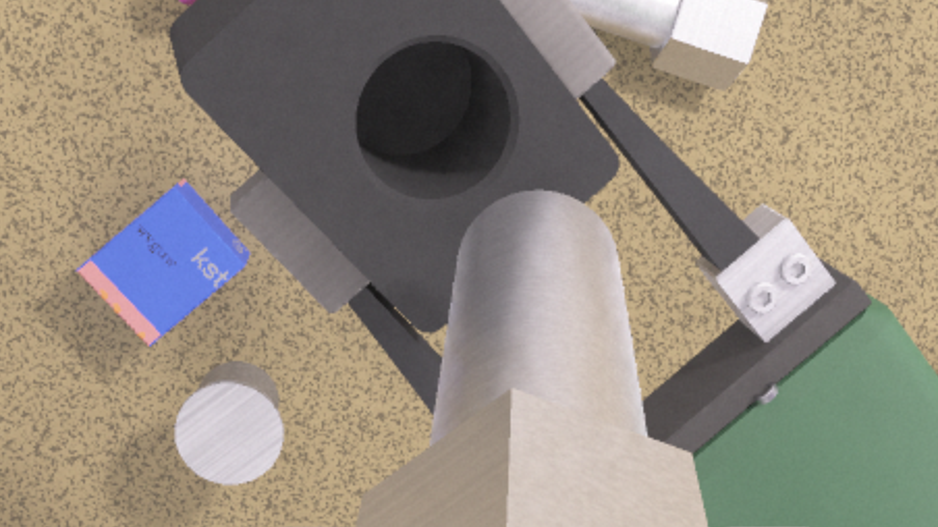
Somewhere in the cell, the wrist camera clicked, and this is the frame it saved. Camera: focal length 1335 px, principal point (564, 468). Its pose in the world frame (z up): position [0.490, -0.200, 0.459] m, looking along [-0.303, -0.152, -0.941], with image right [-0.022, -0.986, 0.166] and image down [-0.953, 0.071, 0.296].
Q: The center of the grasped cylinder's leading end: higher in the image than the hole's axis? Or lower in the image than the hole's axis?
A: lower

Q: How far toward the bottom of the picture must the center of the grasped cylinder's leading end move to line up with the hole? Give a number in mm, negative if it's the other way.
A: -17.9

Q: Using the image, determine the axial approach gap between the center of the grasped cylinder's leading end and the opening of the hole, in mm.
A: 19.2

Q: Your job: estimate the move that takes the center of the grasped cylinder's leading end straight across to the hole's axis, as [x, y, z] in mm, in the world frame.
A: [17.0, 11.3, 5.2]

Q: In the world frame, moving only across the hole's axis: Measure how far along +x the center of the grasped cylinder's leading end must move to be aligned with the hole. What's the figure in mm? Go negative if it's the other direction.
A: 17.0

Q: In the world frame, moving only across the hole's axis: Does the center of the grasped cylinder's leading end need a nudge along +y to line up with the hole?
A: yes

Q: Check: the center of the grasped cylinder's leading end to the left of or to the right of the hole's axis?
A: right

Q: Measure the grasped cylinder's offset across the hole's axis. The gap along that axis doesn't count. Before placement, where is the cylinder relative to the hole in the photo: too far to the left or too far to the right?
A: It's too far to the right.

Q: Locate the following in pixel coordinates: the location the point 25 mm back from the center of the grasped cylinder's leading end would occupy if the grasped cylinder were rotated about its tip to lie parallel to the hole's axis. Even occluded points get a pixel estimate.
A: (587, 326)

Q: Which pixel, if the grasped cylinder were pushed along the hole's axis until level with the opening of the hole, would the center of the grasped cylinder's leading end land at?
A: (506, 225)

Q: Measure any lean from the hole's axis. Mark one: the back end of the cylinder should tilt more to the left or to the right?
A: right

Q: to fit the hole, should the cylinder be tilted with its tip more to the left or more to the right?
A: left

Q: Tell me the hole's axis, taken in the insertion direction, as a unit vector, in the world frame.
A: [0.21, 0.13, -0.97]

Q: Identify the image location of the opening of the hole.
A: (435, 124)

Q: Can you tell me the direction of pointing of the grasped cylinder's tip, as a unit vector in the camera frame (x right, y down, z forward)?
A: [-0.02, -0.48, 0.88]

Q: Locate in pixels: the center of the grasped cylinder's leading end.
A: (538, 264)
